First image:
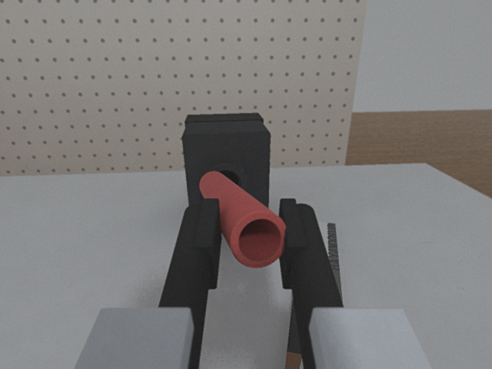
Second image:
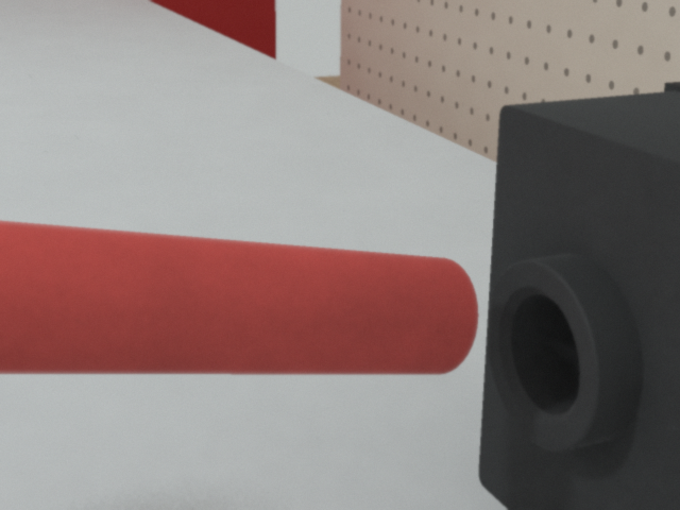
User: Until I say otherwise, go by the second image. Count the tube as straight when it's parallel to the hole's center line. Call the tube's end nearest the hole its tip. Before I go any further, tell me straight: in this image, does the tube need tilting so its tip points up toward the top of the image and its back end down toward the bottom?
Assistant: Yes
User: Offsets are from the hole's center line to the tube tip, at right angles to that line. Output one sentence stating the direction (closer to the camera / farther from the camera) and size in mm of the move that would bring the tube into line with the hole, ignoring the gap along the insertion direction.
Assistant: Move it 5.4 mm closer to the camera.
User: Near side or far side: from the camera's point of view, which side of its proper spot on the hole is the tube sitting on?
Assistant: Far side
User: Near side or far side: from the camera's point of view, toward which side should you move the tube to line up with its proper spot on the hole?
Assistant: Near side
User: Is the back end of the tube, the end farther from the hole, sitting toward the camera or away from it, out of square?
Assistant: Toward the camera
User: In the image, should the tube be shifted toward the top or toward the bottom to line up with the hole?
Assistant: Toward the bottom
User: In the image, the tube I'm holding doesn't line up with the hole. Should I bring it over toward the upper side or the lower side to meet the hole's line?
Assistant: lower
